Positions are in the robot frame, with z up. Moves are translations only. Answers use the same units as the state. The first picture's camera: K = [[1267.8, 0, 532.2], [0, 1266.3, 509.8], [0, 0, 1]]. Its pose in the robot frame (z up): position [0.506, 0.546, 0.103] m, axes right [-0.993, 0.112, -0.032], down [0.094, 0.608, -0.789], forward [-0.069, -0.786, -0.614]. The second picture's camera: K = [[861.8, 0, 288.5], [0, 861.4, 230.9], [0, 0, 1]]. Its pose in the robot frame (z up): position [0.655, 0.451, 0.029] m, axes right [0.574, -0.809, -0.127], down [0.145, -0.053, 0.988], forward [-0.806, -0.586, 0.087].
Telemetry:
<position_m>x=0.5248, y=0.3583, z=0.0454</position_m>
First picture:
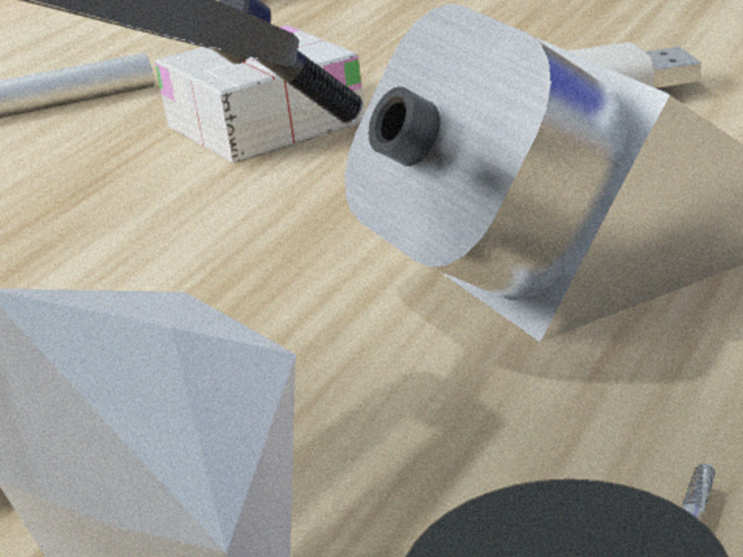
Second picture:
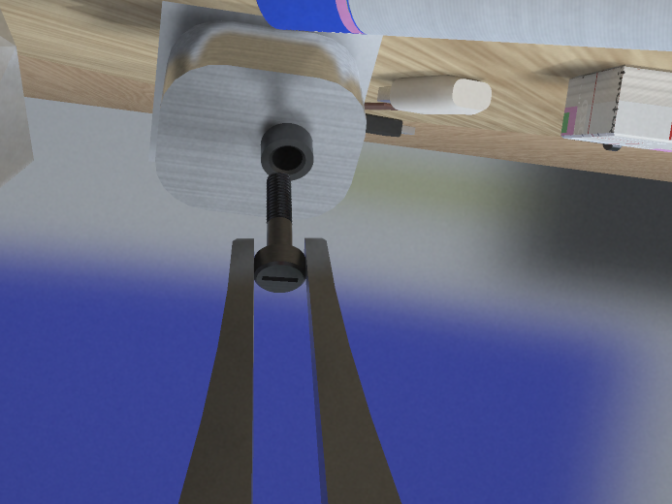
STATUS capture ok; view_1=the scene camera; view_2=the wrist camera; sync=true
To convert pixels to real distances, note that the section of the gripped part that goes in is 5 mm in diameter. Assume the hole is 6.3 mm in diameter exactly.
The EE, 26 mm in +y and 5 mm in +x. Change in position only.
x=0.0050, y=0.0260, z=0.0000
